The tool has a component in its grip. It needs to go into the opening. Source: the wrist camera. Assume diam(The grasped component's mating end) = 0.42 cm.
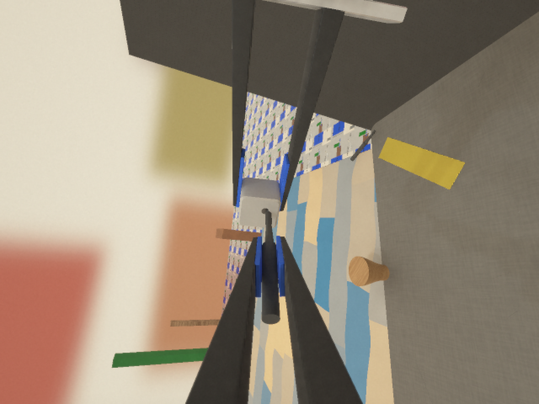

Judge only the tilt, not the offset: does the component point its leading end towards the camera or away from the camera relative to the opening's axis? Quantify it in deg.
0 deg
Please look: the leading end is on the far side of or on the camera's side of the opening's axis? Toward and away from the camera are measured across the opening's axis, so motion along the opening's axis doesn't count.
far side
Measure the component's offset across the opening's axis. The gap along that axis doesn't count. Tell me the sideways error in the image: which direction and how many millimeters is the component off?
Right, 2.0 mm
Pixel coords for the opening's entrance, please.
(265,211)
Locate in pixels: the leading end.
(268,213)
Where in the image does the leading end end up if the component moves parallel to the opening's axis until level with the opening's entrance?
(268,213)
